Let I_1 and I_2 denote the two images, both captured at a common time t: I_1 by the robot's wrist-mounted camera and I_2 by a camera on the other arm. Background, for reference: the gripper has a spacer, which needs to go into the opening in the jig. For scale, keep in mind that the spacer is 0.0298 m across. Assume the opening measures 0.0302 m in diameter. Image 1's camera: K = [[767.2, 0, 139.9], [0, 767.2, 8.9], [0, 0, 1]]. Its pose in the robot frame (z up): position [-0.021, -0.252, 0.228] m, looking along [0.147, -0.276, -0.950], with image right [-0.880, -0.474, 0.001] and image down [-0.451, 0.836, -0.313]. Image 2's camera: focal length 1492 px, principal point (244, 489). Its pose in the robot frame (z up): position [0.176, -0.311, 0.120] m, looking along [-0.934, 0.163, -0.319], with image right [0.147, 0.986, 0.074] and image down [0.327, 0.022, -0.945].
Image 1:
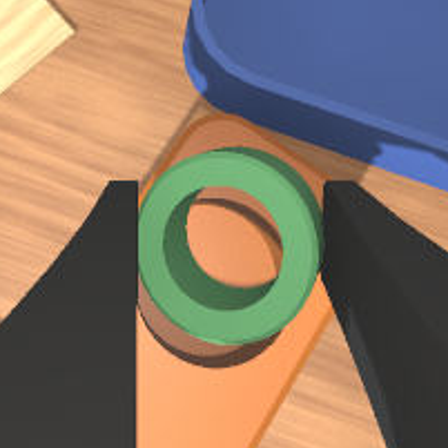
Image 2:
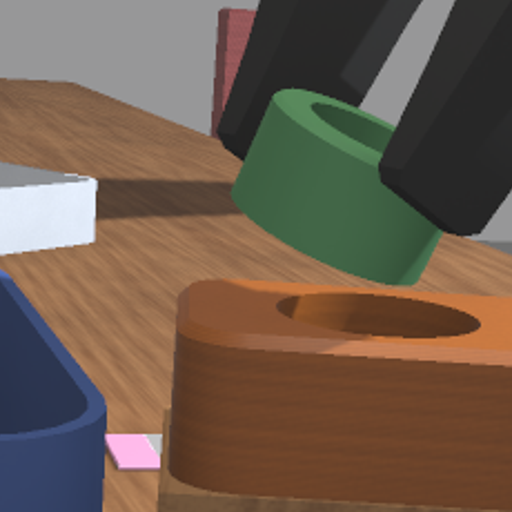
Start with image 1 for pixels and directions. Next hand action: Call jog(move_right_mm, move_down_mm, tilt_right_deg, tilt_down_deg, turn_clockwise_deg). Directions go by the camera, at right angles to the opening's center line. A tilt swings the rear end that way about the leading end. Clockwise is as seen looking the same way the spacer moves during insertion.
jog(-3.6, 8.4, 18, -11, 0)
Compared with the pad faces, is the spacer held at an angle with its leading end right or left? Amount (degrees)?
18° right
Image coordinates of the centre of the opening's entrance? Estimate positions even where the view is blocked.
(214, 280)
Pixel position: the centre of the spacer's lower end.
(239, 231)
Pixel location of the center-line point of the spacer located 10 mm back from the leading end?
(228, 241)
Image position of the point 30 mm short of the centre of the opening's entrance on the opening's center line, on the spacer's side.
(232, 284)
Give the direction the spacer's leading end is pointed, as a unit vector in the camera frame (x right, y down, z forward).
[0.30, 0.11, 0.95]
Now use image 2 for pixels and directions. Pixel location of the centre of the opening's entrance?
(378, 314)
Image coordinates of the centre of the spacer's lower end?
(325, 233)
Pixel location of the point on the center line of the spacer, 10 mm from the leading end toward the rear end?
(356, 170)
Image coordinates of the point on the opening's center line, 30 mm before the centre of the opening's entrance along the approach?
(399, 104)
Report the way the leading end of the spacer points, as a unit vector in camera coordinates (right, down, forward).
[-0.40, 0.82, 0.41]
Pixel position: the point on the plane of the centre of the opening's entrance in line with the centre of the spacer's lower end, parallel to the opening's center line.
(318, 312)
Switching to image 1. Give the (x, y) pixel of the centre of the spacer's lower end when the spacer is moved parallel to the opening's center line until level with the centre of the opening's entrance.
(231, 234)
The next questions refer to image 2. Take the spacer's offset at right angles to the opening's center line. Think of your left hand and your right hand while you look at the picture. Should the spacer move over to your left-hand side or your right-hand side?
It should move over to the right-hand side.
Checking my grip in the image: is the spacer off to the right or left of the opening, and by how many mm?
Left, 8.7 mm
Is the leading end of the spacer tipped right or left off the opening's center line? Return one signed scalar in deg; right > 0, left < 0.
-20
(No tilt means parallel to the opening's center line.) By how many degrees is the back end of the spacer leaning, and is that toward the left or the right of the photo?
20°, toward the right.
